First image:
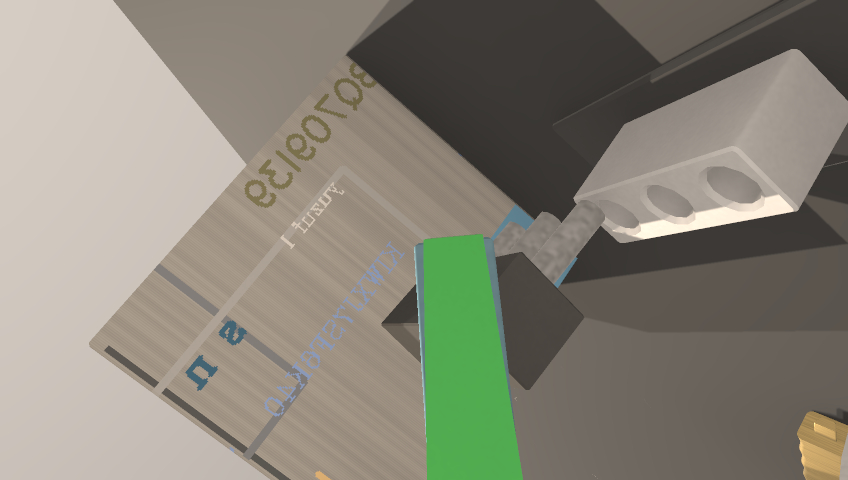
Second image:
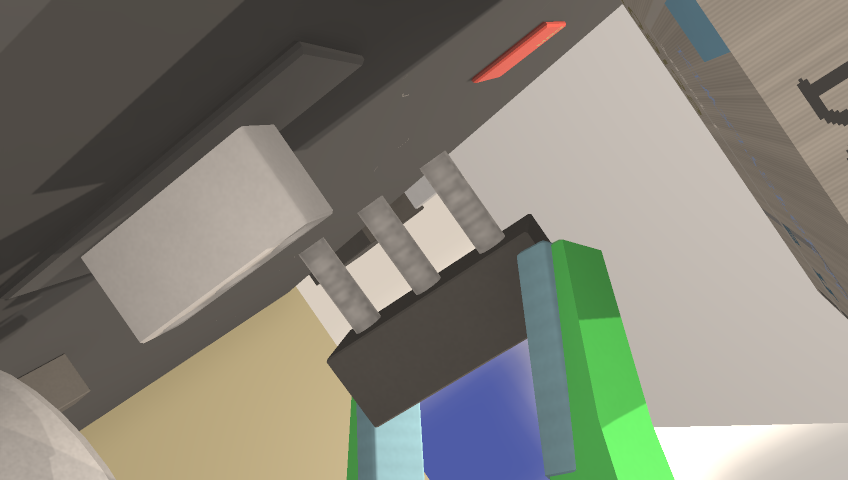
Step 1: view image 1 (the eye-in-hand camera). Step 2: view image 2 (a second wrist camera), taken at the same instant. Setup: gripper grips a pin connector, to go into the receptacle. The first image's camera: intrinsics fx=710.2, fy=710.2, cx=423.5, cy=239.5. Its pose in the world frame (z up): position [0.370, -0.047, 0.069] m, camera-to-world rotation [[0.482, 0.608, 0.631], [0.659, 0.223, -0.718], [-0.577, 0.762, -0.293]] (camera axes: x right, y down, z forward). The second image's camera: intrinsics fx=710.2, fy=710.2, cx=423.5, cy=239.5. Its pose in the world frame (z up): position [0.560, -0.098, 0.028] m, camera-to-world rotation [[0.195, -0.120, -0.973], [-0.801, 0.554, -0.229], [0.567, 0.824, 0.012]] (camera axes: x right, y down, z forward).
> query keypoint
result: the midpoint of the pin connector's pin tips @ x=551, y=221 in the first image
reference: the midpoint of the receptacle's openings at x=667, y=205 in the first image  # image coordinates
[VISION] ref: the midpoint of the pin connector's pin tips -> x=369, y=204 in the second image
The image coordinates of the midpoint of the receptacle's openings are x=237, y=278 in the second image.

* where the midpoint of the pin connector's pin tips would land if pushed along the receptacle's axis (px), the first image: x=558, y=211
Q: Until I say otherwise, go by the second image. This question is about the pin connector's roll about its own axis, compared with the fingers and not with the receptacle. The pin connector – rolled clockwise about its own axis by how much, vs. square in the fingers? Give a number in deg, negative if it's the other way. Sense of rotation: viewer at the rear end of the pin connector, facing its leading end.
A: 30
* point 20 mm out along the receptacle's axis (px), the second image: x=310, y=383
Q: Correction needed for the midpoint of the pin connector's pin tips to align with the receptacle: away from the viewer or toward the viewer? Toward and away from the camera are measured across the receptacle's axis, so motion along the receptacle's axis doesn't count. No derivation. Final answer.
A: away
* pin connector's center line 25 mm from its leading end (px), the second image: x=463, y=334
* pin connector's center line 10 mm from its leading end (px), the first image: x=516, y=264
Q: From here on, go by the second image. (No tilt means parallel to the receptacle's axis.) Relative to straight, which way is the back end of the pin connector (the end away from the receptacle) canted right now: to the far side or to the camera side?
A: Far side
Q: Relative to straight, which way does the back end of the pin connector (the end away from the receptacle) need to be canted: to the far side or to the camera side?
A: Camera side
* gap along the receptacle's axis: 2 mm
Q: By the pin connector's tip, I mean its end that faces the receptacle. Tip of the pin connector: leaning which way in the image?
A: Left
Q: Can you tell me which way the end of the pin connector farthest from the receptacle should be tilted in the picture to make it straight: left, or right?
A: Left
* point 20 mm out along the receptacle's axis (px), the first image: x=593, y=320
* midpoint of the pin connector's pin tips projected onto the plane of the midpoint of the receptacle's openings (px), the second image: x=361, y=191
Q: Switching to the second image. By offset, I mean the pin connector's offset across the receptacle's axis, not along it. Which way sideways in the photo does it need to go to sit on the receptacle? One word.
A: left
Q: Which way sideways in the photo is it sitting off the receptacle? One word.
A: right
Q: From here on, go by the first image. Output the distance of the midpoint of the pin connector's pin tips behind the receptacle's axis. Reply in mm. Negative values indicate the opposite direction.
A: 20
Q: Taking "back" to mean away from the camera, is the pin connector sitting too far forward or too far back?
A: too far back
